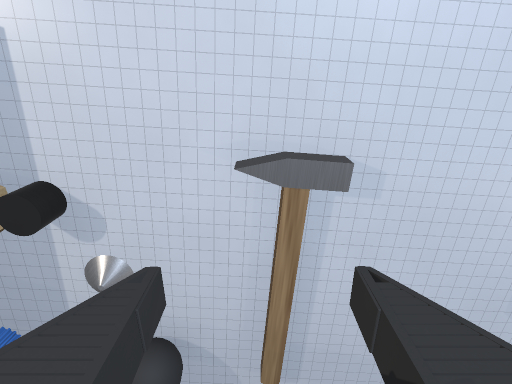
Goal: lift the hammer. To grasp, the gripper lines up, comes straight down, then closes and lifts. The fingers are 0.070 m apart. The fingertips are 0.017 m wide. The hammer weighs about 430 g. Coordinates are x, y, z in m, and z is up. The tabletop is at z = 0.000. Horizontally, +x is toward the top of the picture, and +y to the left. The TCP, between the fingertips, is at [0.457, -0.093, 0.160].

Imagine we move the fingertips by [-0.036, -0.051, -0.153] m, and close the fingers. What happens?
It's held firmly, and lifts cleanly.
